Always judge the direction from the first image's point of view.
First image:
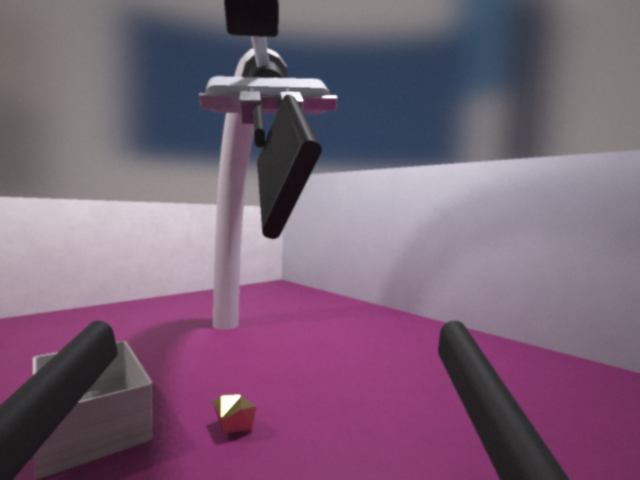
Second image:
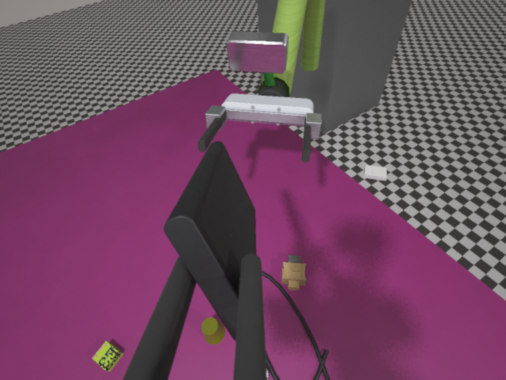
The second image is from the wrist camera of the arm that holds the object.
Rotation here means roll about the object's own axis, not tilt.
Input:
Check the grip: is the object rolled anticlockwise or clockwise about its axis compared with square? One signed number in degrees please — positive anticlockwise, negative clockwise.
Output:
-24
